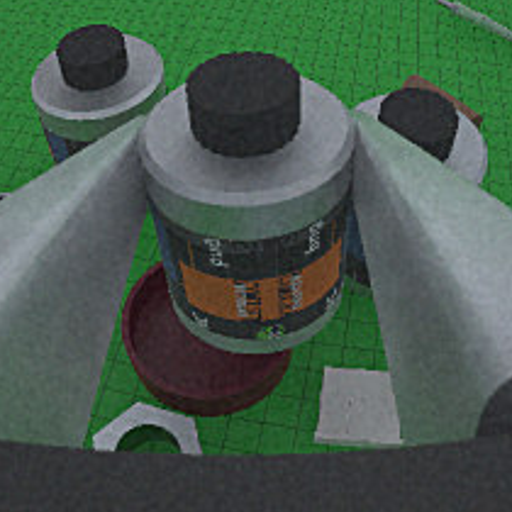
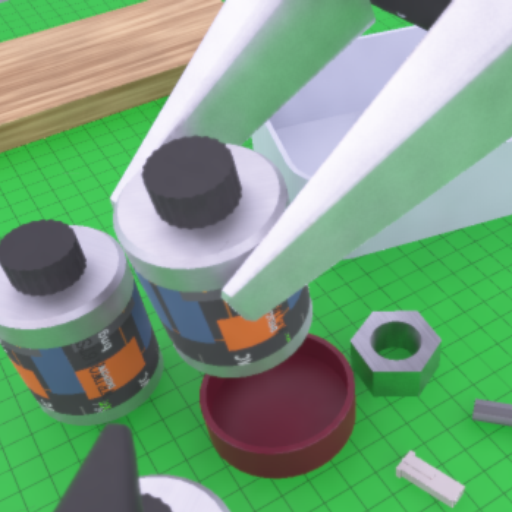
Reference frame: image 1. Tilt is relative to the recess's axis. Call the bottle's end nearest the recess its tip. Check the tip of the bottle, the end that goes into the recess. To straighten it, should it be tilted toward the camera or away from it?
Away from it
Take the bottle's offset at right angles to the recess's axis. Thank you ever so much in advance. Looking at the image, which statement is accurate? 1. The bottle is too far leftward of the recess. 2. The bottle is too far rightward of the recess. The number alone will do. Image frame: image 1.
2
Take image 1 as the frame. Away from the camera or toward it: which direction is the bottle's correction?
Away from the camera.
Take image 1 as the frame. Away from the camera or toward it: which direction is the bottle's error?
Toward the camera.
